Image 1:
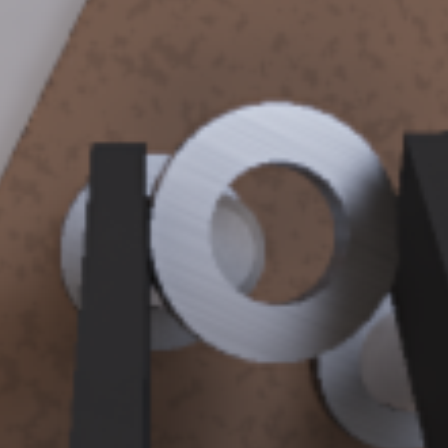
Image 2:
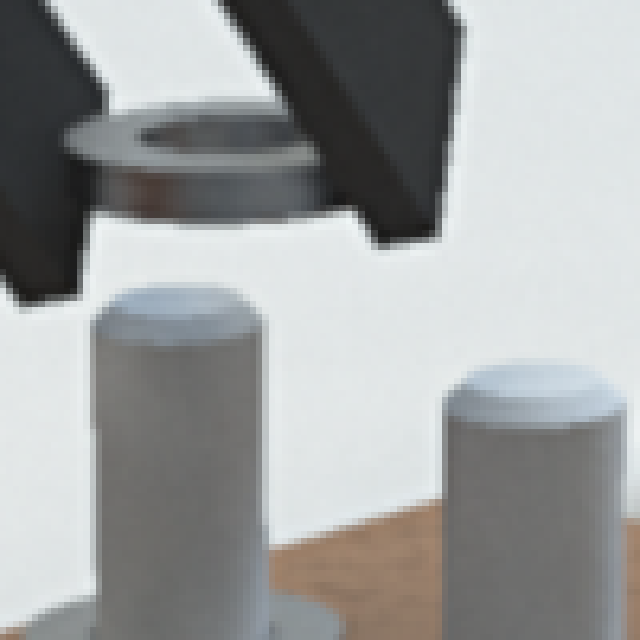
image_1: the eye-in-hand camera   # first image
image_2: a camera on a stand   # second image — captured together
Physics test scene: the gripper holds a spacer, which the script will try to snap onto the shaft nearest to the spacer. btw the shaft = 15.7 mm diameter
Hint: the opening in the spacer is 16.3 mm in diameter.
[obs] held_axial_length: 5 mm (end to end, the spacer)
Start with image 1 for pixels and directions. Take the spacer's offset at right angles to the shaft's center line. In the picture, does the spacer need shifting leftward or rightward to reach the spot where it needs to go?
It needs shifting leftward.

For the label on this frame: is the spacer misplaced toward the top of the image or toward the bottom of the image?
Top
